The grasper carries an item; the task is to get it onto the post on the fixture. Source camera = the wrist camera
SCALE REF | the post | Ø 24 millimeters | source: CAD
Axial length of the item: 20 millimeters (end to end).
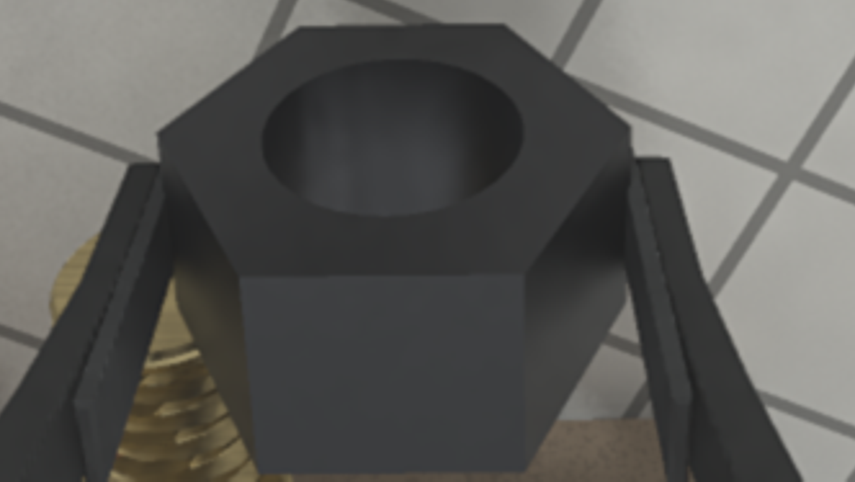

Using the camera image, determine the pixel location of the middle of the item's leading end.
(400, 306)

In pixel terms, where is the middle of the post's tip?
(161, 273)

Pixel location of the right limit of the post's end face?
(264, 258)

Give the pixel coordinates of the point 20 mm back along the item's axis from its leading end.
(393, 133)

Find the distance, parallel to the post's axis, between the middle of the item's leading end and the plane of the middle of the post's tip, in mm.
2.5 mm

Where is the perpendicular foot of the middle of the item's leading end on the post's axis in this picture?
(159, 254)

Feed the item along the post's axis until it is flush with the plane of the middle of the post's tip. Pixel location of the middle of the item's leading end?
(401, 327)

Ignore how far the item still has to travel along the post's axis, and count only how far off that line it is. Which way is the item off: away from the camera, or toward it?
toward

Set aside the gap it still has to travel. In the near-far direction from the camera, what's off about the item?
It's too near the camera.

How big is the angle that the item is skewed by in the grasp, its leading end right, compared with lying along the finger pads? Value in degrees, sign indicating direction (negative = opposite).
0
